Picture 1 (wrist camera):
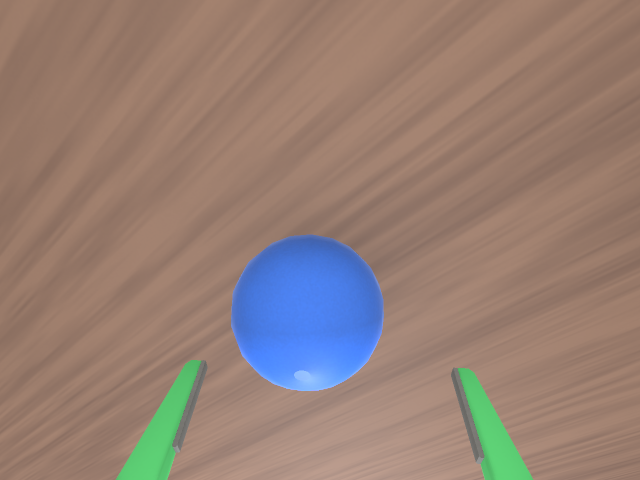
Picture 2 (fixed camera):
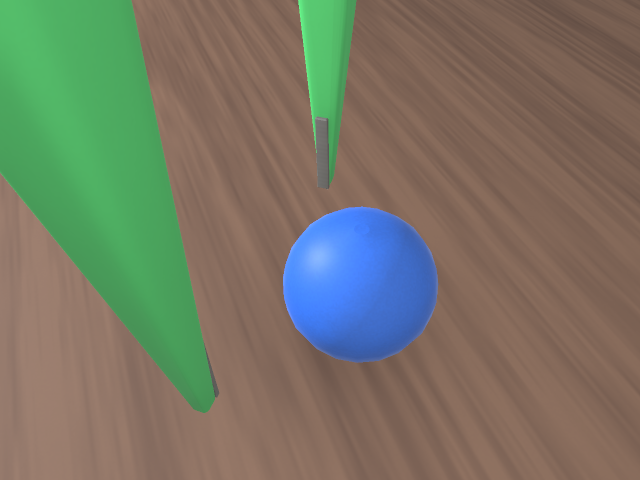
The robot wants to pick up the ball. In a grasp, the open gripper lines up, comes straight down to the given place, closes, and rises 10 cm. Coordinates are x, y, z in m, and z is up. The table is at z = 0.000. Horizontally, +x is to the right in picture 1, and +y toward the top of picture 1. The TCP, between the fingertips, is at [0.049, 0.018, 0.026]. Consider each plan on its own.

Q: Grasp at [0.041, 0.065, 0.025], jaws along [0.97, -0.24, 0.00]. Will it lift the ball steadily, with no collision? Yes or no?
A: No

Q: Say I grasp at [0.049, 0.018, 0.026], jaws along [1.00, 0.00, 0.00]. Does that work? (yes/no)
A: no

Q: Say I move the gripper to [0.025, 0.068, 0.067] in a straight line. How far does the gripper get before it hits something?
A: All the way
